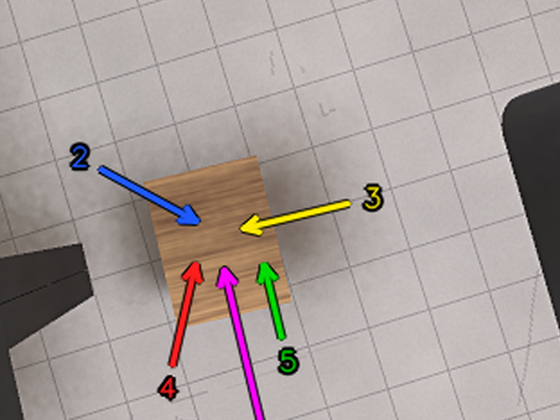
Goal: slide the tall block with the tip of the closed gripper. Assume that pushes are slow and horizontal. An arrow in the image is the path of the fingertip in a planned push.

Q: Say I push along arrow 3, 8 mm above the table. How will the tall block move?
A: It slides along with almost no turn.
